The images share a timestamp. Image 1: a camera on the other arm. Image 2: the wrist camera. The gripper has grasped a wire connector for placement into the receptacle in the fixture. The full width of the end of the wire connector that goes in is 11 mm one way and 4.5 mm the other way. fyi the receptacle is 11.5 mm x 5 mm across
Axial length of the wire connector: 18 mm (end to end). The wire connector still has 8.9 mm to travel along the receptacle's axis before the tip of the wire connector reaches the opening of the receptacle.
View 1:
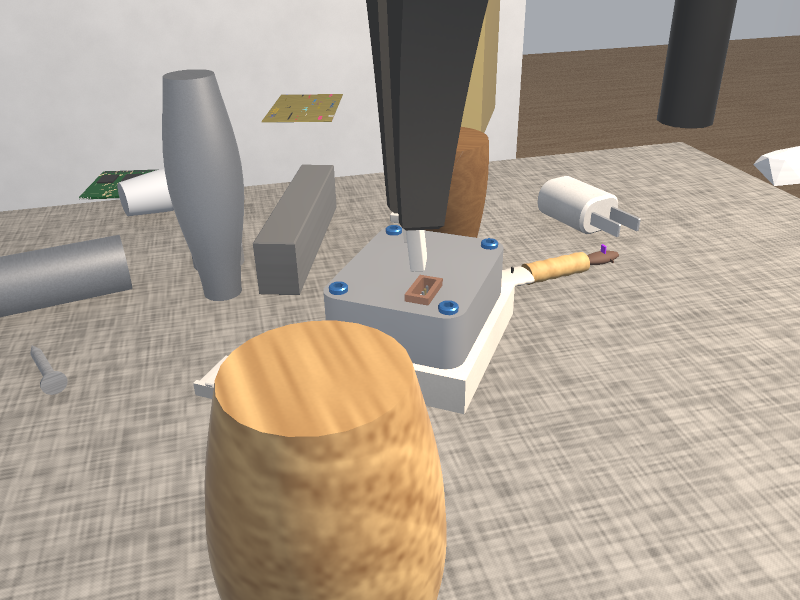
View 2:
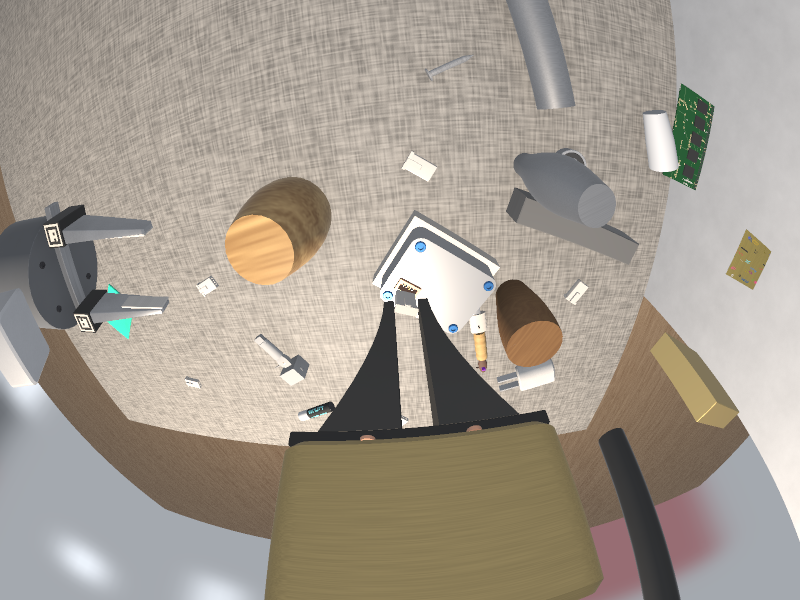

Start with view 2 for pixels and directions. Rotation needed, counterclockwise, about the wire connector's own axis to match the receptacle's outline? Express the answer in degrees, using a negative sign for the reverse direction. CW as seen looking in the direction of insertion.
-15
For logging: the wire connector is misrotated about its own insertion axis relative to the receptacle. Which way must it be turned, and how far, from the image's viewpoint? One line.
clockwise 15 degrees
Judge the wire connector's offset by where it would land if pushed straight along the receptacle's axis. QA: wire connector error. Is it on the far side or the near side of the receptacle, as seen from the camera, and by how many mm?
Near side, 1.9 mm
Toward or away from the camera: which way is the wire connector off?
Toward the camera
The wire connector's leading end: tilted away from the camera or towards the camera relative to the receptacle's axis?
Away
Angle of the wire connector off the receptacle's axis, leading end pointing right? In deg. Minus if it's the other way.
-4
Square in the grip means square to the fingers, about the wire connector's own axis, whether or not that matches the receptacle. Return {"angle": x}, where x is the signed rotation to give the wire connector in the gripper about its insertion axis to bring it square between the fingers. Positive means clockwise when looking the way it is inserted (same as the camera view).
{"angle": -19}
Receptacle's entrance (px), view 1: (423, 286)
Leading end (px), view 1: (419, 264)
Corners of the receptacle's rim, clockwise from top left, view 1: (422, 277), (436, 279), (425, 295), (410, 293)
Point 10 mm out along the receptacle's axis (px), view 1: (423, 258)
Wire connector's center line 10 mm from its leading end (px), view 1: (415, 235)
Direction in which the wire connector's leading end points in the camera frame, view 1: [0.12, 0.89, 0.44]
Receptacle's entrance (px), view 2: (407, 289)
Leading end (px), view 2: (404, 294)
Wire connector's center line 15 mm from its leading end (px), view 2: (406, 307)
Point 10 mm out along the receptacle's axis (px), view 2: (407, 298)
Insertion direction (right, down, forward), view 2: [0.04, -0.55, 0.84]
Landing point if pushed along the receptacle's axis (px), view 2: (405, 286)
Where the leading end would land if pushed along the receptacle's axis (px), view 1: (419, 289)
